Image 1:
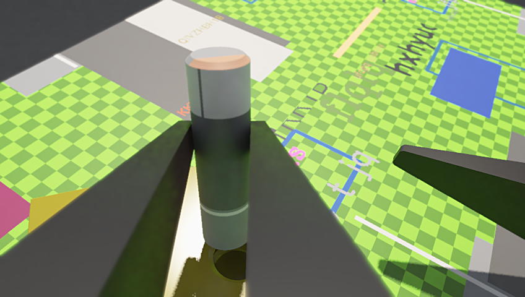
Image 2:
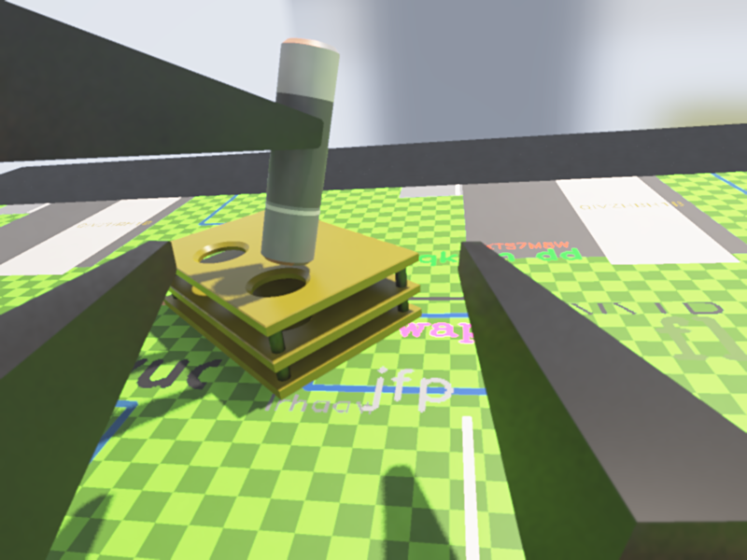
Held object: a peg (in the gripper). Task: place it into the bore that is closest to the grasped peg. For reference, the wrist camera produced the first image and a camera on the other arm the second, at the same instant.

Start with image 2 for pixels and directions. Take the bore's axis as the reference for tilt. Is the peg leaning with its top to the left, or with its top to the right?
Top to the right
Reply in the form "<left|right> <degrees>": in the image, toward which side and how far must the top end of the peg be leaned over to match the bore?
left 16
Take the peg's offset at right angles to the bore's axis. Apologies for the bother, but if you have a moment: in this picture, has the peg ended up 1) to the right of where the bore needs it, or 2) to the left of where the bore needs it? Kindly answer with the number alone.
1
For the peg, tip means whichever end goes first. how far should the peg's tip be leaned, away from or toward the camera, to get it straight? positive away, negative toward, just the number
+7°
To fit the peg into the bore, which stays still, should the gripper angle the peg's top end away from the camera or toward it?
Angle the top end 7 degrees toward the camera.
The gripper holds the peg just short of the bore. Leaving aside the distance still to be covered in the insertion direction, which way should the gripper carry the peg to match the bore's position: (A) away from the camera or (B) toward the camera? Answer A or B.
B
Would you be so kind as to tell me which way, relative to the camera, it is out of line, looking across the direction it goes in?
Away from the camera
